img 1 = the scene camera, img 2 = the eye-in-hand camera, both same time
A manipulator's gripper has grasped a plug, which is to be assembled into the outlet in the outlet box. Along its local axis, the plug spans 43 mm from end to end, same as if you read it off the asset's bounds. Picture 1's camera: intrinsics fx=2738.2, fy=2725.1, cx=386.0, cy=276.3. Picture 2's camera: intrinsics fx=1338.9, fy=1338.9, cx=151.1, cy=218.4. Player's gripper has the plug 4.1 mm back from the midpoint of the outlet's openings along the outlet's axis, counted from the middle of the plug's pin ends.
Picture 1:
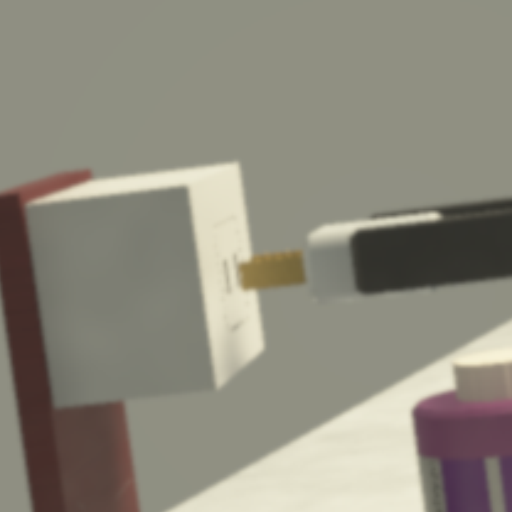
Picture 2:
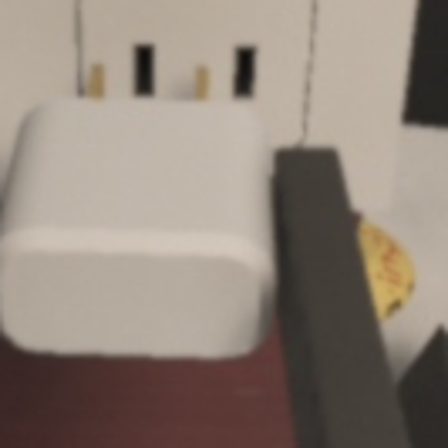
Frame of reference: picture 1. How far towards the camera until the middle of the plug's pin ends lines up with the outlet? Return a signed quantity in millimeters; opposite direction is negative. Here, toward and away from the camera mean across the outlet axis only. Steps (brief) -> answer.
Picture 1: tip at [246, 273], outlet at [232, 273]
Picture 2: tip at [150, 86], outlet at [194, 71]
Let g be the gap along the axis, d the offset away from picture 1's camera, and s the offset downward in picture 1
s ≈ 0.3 mm
In picture 1 it looks 3.1 mm out along the axis: 0.98 g + 0.18 d = 3.1
In picture 2 it looks -5.5 mm across the axis (right is positive): 0.99 d - 0.14 s = -5.5
Solving: g = 4.2 mm, d = -5.5 mm
=> -5.5

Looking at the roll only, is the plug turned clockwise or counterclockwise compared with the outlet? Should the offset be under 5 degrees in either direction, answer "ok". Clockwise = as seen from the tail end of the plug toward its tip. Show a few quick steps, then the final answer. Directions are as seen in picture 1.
Across its tip, its midline runs from [244, 259] to [248, 287]
Matched to the outlet, that would run from [244, 259] to [248, 287]
So it's rolled about 0°
=> ok

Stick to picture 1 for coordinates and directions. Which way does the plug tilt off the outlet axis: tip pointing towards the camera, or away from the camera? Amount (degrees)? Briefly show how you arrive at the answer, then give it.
If it were straight, the plug would be seen about 80° from end-on
It's seen about 78° from end-on
Its tail end leans 80 - 78 = 2° towards the camera, so its tip points away from the camera
=> away, 2 degrees
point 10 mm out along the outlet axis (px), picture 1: [276, 268]
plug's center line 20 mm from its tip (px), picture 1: [335, 263]
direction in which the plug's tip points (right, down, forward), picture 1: [-0.98, 0.11, 0.16]
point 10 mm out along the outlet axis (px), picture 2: [195, 111]
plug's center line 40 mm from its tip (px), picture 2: [131, 283]
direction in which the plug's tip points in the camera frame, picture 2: [0.05, -0.57, 0.82]
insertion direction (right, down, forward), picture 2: [0.01, -0.57, 0.82]
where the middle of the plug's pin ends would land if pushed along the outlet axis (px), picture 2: [150, 70]
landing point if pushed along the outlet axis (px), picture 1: [227, 275]
